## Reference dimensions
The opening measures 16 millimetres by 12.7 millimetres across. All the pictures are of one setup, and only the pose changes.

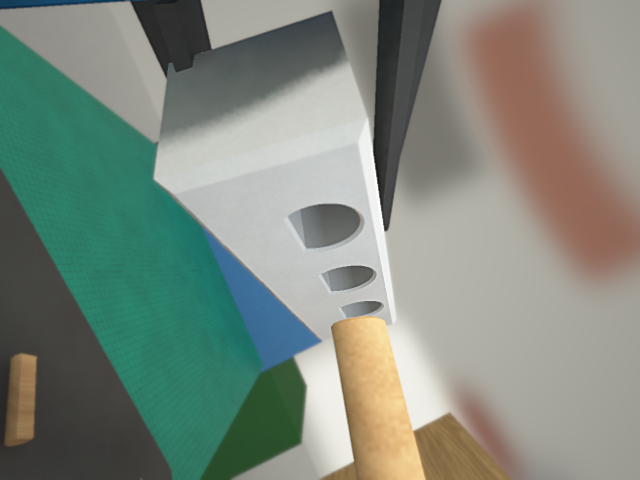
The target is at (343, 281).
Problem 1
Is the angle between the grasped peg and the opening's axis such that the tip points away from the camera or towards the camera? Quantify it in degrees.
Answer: 0°
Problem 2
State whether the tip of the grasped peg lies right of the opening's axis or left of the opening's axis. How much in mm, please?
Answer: 0.0 mm
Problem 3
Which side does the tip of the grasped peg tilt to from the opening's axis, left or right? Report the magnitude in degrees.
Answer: 0°

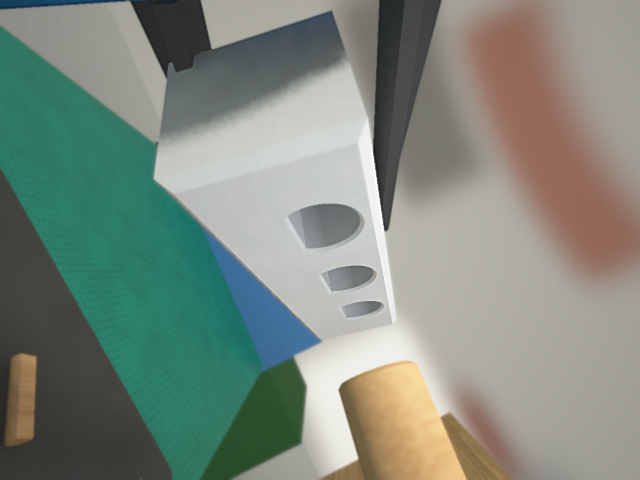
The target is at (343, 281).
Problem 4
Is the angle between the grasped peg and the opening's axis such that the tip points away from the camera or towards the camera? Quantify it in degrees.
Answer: Away, 1°
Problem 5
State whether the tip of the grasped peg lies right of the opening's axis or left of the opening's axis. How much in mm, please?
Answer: Right, 2.3 mm
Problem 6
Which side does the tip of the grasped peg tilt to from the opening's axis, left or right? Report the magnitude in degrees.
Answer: Left, 8°

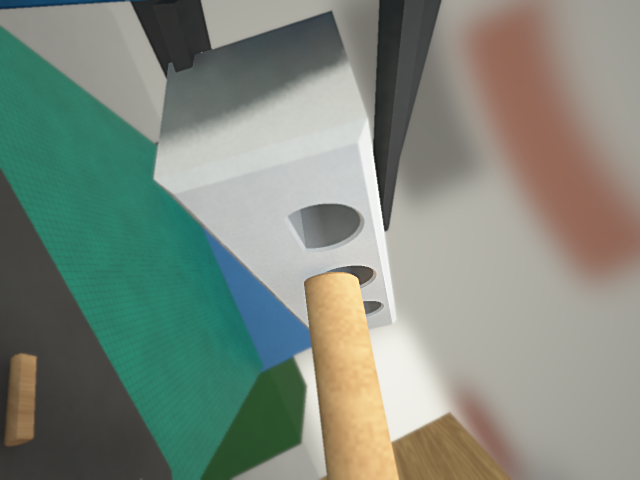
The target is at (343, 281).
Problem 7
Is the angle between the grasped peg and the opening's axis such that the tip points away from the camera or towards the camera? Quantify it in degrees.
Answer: Towards, 2°
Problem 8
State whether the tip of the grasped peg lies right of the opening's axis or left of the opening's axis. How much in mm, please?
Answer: Left, 4.2 mm
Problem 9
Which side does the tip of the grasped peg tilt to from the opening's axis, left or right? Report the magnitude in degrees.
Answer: Right, 1°

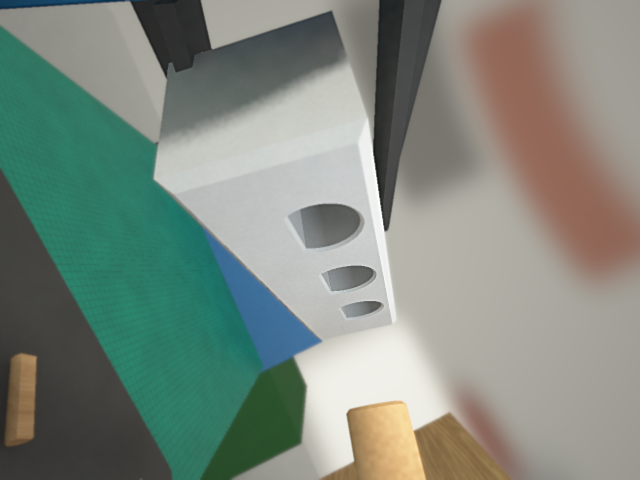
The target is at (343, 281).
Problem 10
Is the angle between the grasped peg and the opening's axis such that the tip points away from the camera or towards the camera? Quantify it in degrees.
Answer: 0°
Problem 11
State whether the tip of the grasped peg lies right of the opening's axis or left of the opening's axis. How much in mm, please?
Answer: Right, 0.1 mm
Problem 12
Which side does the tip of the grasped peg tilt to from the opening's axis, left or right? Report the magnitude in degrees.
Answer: 0°

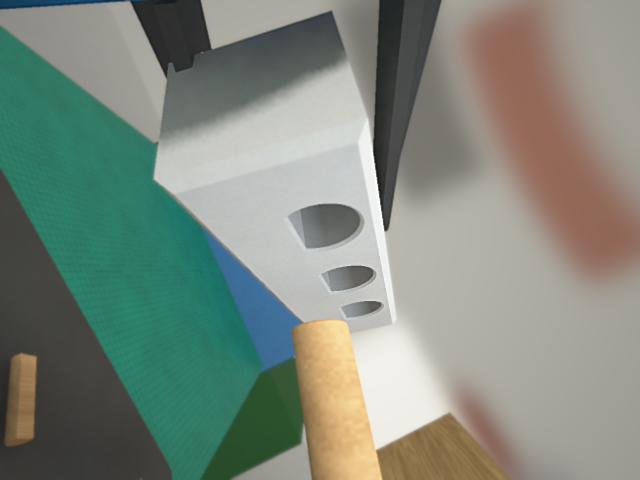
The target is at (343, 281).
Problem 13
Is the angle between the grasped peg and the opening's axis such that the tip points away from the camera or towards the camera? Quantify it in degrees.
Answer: Towards, 1°
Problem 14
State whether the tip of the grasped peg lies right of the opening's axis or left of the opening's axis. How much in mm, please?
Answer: Left, 8.9 mm
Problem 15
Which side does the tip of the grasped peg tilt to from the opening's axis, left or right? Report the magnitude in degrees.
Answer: Left, 2°

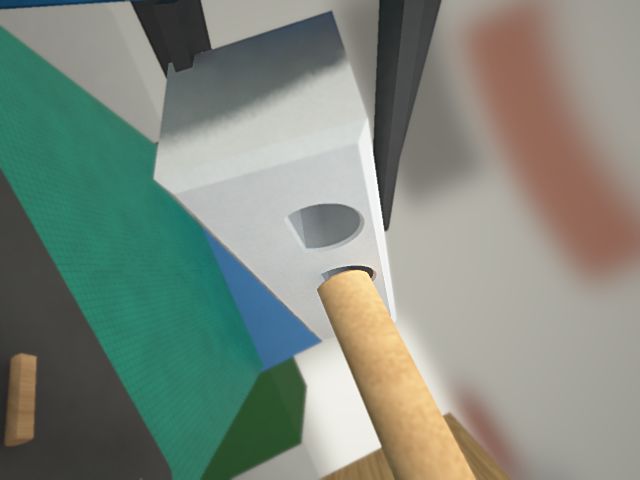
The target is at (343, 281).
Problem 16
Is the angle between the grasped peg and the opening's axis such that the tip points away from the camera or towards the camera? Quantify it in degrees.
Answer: Away, 3°
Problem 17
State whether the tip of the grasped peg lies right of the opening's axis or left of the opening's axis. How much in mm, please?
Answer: Left, 1.2 mm
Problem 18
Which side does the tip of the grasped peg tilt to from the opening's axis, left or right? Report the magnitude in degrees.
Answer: Left, 12°

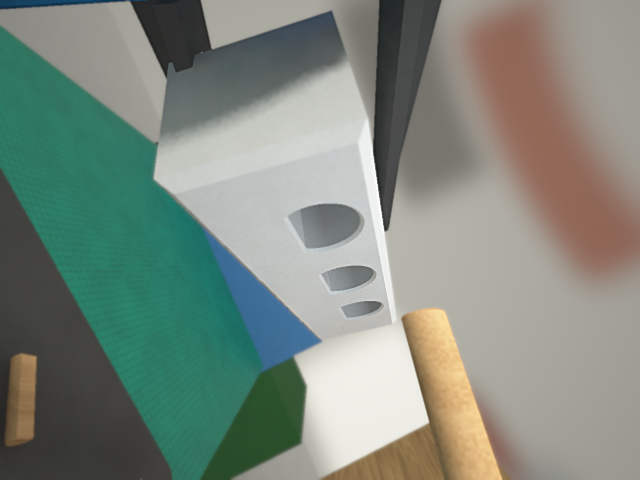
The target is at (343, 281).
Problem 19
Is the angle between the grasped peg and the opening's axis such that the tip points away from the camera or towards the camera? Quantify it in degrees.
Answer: 0°
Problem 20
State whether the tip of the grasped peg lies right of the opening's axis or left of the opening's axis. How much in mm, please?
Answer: Right, 17.8 mm
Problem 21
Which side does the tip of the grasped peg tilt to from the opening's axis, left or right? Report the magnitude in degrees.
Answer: Right, 1°

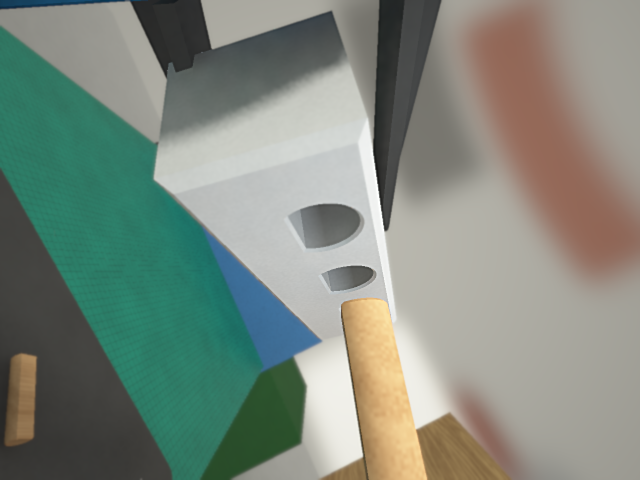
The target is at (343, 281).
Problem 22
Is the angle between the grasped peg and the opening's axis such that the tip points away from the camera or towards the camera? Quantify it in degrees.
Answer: Towards, 2°
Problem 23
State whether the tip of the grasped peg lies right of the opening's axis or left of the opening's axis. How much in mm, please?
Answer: Right, 2.1 mm
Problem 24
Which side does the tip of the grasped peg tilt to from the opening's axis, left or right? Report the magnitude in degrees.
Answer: Right, 2°
